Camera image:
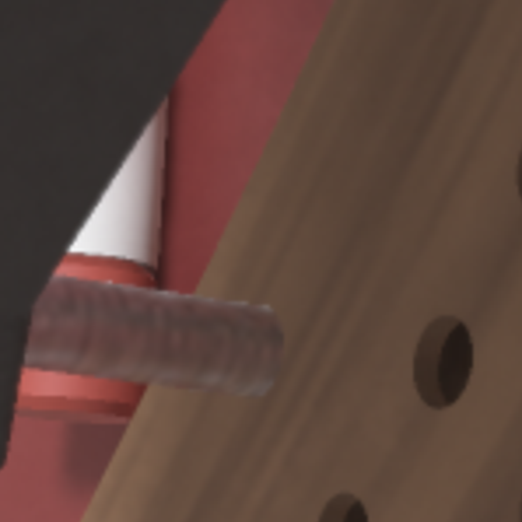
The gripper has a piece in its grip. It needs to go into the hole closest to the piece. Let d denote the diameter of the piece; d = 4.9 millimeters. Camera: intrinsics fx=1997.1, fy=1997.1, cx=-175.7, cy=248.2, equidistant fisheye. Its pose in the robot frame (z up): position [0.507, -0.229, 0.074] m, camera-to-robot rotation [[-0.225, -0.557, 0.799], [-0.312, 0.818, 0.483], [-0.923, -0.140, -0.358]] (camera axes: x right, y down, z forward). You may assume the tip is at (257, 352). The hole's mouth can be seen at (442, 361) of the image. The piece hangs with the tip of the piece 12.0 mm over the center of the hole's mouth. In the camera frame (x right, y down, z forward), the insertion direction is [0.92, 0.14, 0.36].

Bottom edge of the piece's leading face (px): (250, 397)
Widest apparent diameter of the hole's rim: 95 px
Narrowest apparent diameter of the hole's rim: 59 px
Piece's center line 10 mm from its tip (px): (96, 329)
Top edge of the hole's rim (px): (449, 314)
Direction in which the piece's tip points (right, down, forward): [0.92, 0.14, 0.36]
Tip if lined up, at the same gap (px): (269, 336)
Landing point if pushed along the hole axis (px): (430, 376)
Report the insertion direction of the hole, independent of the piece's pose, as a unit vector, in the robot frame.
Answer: [0.00, 0.00, -1.00]
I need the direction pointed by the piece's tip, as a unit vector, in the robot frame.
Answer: [0.00, 0.00, -1.00]
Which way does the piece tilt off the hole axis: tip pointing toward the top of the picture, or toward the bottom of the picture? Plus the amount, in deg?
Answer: 0.0 degrees
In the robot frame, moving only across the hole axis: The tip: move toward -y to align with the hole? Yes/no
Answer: Yes
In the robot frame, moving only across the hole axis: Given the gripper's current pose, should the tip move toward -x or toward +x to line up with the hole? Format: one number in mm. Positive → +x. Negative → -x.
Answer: -0.3
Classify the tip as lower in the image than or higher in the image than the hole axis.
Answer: Lower
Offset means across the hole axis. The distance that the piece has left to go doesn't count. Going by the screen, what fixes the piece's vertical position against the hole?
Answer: Bring it higher
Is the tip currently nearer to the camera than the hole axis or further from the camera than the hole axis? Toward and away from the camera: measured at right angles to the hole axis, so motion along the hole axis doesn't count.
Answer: Further
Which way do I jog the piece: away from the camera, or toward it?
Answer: toward
